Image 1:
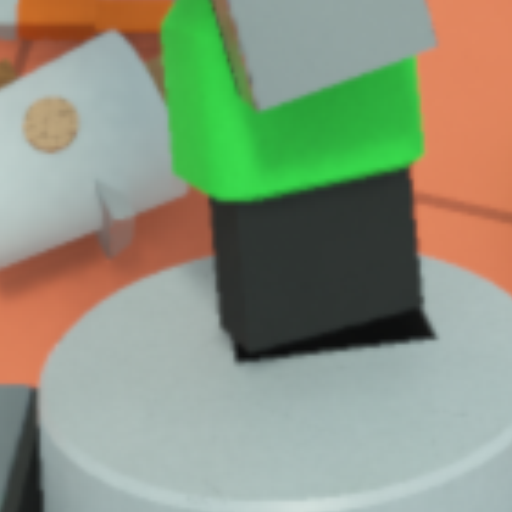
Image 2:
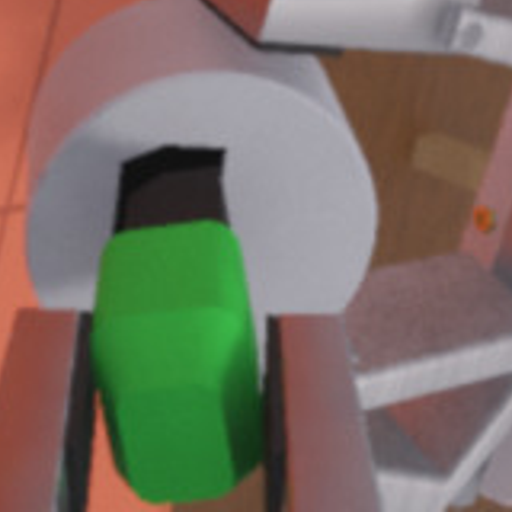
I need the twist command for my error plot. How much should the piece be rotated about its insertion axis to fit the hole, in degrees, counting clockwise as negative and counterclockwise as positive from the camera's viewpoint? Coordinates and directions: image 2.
-17°
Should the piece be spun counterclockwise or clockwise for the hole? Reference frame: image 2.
Clockwise
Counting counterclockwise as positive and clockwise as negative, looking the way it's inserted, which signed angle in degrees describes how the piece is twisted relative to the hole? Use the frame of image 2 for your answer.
17°
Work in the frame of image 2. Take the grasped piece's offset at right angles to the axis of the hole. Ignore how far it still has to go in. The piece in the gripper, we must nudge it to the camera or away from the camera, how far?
To the camera, 2.3 mm.
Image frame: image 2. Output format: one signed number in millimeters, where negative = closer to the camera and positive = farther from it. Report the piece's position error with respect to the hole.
2.3
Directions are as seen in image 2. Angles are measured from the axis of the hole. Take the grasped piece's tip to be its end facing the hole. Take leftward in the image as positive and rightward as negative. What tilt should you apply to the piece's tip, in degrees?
7°
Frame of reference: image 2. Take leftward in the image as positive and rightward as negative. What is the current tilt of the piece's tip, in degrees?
-7°
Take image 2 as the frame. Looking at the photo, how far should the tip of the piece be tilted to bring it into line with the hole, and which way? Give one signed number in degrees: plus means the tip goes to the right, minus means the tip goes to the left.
-7°
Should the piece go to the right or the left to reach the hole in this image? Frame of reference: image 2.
The left
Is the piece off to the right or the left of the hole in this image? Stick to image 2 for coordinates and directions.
The right
